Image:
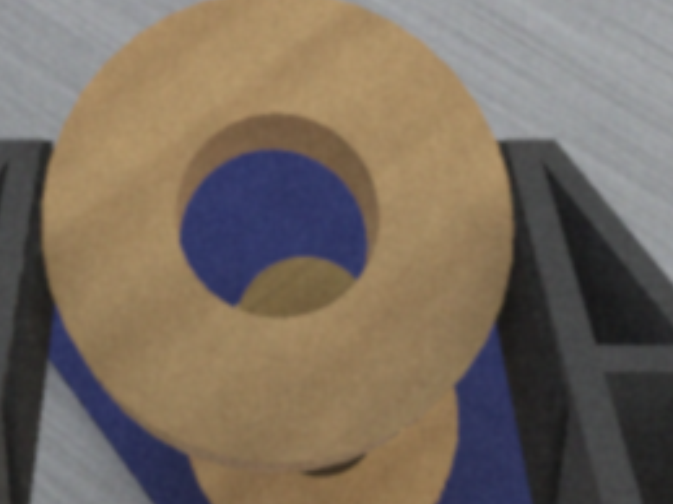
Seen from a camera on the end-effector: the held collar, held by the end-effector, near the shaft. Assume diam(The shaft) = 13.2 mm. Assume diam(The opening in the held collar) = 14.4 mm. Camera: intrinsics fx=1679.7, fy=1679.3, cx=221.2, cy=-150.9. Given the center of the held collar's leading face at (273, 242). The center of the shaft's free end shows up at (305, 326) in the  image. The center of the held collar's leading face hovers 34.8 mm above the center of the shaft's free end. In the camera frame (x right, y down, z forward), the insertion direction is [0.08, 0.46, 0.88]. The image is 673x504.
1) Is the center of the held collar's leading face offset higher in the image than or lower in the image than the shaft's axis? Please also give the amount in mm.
lower, 1 mm
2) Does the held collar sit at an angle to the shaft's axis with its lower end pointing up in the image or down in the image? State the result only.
up
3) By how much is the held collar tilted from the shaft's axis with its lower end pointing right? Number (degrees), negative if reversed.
-5
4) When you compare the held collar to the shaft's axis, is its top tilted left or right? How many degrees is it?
right, 5°
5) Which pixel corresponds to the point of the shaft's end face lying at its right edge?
(375, 325)
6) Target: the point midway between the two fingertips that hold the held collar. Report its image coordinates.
(272, 201)
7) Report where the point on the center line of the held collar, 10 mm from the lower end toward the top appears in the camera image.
(277, 215)
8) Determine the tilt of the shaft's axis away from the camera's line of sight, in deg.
12°
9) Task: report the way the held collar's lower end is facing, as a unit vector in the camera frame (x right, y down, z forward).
[0.00, 0.40, 0.92]
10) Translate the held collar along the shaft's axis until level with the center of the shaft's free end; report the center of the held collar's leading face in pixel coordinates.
(292, 336)
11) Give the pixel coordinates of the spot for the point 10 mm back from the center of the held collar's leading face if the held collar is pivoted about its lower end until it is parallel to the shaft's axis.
(265, 206)
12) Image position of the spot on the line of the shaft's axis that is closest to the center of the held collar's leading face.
(288, 230)
